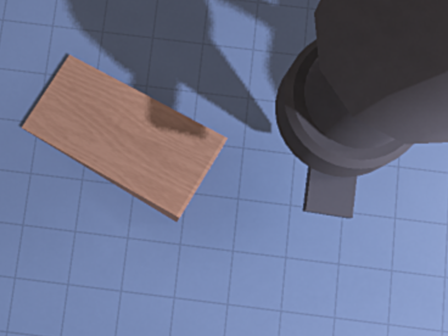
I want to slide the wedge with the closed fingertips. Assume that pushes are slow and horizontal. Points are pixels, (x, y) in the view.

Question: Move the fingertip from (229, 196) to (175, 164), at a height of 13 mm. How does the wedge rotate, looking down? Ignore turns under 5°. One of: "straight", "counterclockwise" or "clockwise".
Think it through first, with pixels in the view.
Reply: In the view, it goes mostly left.
The center of mass is at (142, 147).
The push's line passes through the center of mass.
Pushing left, through the center of mass, slides it with almost no turn.
Answer: straight
